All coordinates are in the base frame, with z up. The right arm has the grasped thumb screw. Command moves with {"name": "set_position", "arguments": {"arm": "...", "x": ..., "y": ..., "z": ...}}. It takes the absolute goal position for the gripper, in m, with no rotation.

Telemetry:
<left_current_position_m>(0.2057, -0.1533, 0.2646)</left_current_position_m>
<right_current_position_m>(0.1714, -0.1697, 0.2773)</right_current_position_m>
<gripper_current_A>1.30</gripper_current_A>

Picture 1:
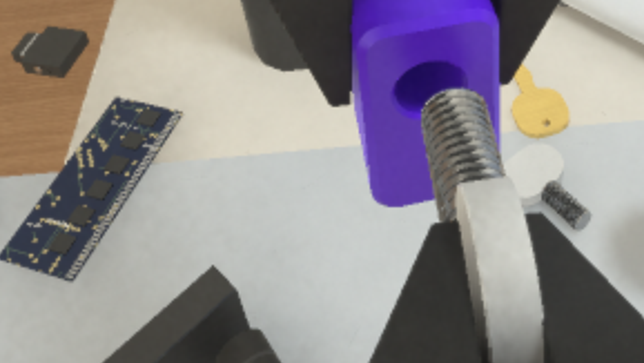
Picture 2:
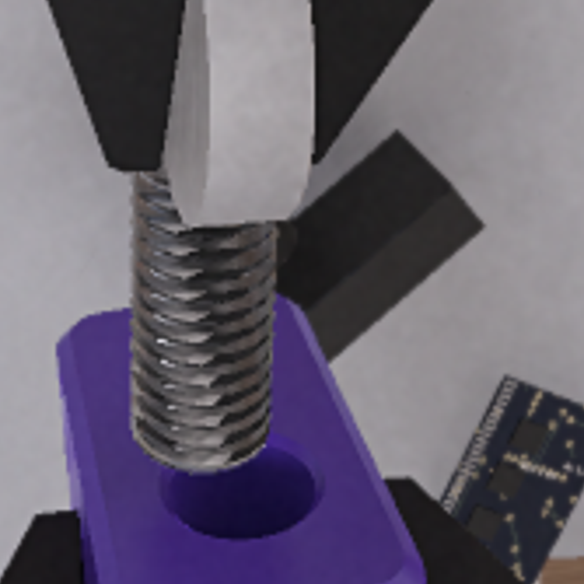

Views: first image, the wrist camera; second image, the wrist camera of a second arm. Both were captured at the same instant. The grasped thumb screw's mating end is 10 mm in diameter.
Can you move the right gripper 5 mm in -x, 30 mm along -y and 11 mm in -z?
{"name": "set_position", "arguments": {"arm": "right", "x": 0.1664, "y": -0.1997, "z": 0.2663}}
